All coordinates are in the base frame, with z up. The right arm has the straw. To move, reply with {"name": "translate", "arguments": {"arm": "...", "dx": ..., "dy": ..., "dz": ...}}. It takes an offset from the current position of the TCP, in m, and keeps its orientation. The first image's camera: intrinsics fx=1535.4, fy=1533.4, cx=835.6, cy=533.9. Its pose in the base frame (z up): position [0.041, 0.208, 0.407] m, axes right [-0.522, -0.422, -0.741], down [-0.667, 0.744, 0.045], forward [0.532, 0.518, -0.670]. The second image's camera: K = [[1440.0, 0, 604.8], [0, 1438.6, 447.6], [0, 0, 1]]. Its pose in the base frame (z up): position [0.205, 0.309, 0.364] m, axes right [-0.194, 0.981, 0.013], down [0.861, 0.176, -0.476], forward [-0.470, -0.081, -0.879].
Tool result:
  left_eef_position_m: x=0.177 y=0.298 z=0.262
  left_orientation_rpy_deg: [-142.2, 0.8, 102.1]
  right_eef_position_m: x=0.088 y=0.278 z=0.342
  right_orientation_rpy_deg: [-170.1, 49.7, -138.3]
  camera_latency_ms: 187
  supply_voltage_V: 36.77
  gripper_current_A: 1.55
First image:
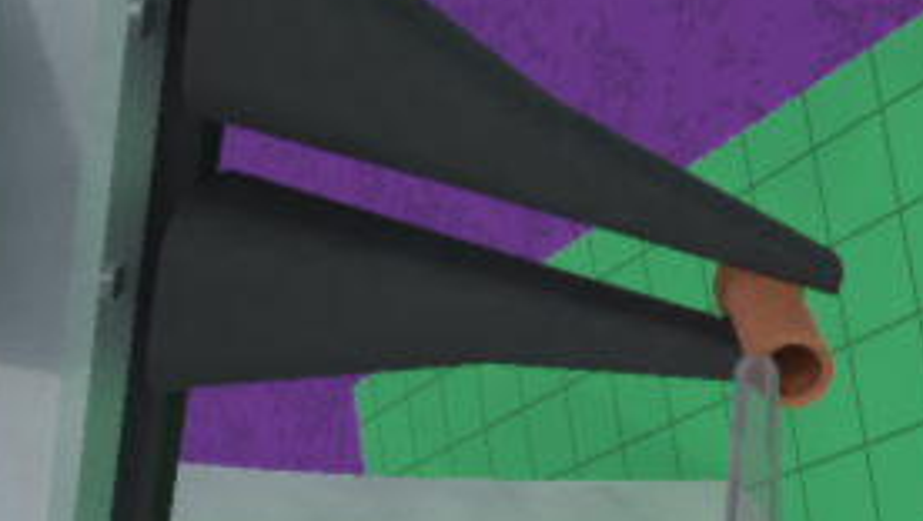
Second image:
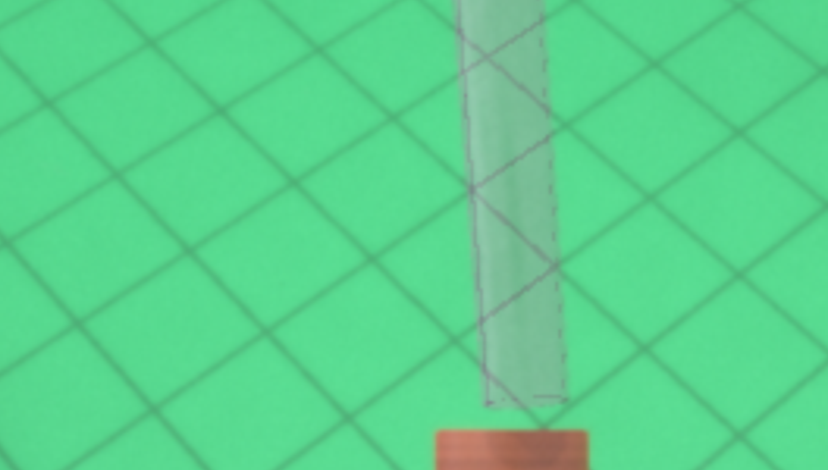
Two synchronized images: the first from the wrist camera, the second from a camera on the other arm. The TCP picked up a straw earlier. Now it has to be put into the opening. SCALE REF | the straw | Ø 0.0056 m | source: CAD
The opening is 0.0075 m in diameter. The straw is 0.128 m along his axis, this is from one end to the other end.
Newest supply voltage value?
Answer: 36.77 V

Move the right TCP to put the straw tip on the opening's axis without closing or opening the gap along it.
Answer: {"name": "translate", "arguments": {"arm": "right", "dx": -0.002, "dy": -0.002, "dz": -0.004}}
